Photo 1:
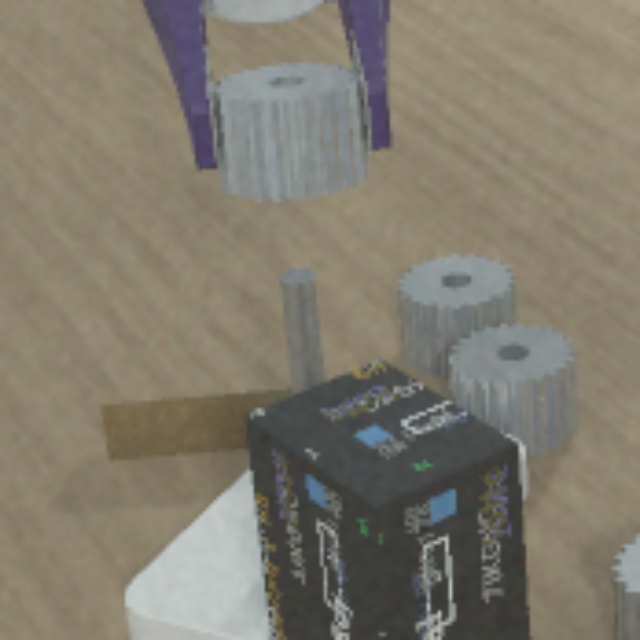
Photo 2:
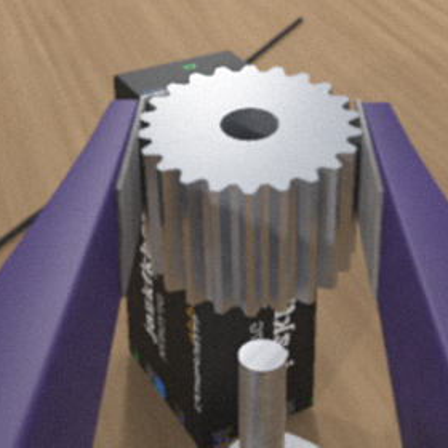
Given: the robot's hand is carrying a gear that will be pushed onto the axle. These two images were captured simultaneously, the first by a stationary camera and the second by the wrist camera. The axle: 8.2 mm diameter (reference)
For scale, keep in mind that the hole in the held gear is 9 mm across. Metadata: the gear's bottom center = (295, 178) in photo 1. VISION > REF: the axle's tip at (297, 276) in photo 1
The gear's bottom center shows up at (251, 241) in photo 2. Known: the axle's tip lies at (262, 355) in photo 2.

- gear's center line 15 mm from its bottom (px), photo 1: (289, 115)
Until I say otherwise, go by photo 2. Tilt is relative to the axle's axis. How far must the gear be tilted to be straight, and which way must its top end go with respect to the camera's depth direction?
7 degrees, top end away from the camera
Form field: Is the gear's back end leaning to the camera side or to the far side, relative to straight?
The back end leans 7° to the camera side.
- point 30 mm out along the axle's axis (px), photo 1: (284, 157)
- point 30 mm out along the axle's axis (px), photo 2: (263, 204)
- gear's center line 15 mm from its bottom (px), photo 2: (250, 165)
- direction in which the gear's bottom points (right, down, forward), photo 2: [0.00, 0.86, 0.51]
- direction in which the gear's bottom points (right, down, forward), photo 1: [0.06, 0.95, 0.32]
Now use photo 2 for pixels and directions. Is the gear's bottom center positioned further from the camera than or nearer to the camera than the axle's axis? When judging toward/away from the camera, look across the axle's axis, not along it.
nearer
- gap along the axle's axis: 23.8 mm
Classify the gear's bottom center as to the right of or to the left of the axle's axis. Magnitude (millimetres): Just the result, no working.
2.0 mm left
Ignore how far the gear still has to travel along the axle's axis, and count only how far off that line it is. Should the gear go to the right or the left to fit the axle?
It should go to the right.
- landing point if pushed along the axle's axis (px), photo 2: (250, 359)
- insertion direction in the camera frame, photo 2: [-0.01, 0.91, 0.41]
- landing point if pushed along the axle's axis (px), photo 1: (305, 273)
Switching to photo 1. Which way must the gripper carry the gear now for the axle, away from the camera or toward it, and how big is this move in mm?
Toward the camera, 1.2 mm.
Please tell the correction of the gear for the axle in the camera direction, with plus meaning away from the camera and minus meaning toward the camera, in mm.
-1.2 mm
